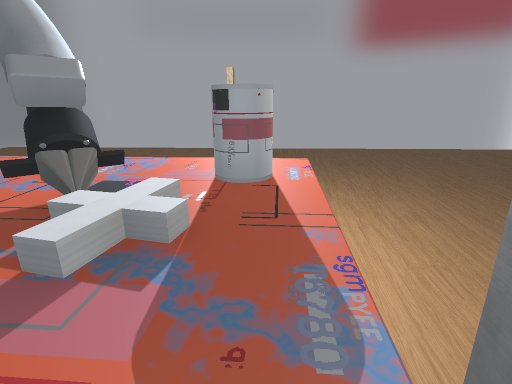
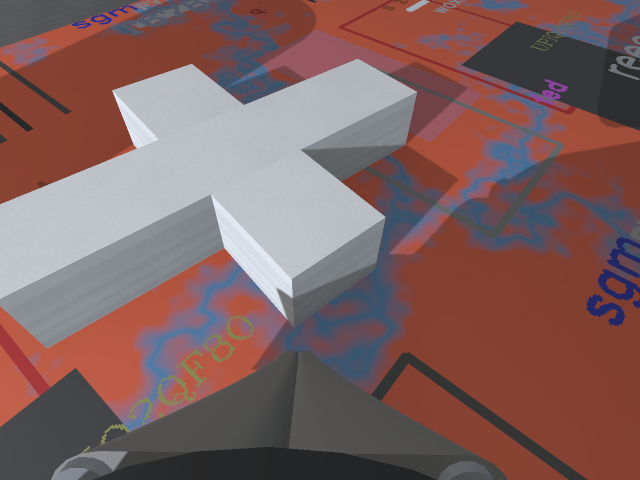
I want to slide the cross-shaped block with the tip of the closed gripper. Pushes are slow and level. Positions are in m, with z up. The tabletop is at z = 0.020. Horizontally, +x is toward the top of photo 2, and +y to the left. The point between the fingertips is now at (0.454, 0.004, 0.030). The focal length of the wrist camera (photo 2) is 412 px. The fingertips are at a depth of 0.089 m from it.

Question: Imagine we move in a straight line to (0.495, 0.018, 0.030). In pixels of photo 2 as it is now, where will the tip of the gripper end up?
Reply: (254, 238)

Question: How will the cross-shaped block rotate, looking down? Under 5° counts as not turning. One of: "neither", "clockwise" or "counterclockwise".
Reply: counterclockwise

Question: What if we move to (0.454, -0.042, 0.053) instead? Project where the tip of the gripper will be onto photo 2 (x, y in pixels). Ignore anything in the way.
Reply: (561, 333)

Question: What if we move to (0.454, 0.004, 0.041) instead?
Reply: (297, 359)

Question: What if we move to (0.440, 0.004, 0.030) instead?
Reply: (295, 453)

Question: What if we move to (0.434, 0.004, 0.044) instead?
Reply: (292, 475)
